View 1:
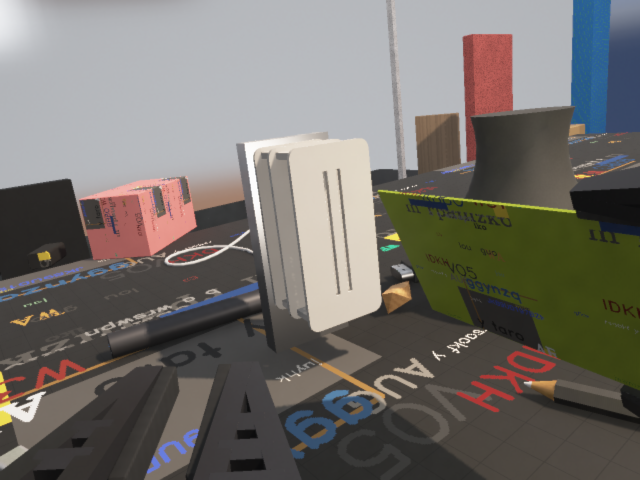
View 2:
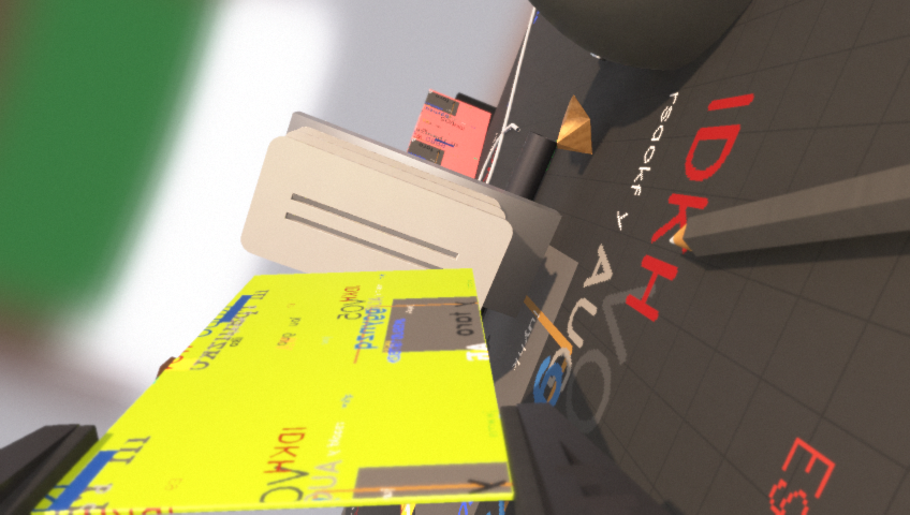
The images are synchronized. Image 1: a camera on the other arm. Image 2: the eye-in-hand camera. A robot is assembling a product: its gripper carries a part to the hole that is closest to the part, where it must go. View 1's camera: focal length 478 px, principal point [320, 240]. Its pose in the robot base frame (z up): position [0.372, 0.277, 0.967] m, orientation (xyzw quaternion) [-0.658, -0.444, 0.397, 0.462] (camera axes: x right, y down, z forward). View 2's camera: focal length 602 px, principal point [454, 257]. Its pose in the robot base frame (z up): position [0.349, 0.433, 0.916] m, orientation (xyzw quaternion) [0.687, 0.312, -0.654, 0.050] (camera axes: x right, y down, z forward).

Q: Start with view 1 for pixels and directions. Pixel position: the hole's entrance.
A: [344, 232]
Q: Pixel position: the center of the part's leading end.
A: [407, 253]
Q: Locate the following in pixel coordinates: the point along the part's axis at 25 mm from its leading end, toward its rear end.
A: [459, 267]
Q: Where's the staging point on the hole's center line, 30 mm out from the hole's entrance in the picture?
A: [387, 244]
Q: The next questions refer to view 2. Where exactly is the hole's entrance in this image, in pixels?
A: [376, 227]
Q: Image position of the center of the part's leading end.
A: [364, 273]
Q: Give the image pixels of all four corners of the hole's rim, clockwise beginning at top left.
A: [294, 194], [457, 253], [455, 259], [292, 199]
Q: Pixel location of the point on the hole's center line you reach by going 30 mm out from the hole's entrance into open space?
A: [366, 253]
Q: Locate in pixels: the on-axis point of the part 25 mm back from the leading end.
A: [350, 309]
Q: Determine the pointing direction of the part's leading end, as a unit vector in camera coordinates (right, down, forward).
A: [-0.03, -0.28, 0.96]
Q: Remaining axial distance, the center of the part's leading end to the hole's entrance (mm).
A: 42.3 mm
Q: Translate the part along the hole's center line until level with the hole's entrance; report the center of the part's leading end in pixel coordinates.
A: [378, 231]
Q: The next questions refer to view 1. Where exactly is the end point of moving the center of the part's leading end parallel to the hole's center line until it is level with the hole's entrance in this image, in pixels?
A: [342, 234]
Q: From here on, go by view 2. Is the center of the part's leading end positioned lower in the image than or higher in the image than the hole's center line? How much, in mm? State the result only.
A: 1.4 mm lower
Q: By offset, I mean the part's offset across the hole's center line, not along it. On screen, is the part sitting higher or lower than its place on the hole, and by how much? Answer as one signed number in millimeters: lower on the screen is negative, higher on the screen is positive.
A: -1.4 mm
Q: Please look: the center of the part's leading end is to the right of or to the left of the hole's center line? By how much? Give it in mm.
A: 0.5 mm right
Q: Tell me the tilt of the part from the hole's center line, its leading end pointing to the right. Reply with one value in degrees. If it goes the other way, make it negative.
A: 1
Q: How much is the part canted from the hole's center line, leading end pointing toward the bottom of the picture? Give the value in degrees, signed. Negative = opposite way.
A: 0
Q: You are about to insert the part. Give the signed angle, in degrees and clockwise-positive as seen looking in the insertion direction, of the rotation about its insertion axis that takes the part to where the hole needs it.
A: +23°
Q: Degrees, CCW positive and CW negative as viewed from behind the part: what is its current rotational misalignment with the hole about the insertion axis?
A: 23°
